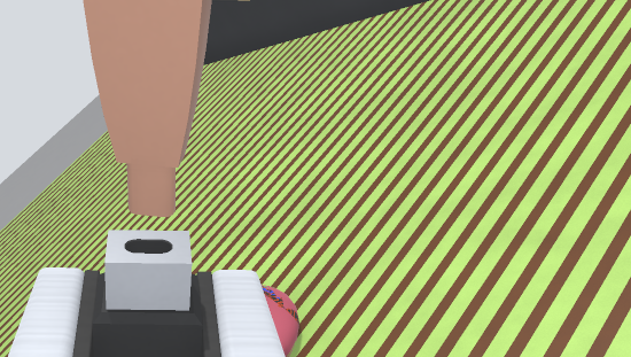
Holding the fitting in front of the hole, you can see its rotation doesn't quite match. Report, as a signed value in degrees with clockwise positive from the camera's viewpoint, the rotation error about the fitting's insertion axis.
+14 degrees
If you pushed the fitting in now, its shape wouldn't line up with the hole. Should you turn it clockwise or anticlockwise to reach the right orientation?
Turn it anticlockwise.
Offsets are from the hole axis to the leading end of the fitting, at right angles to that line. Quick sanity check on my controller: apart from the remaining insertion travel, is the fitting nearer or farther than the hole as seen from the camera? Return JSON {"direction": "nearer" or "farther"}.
{"direction": "nearer"}
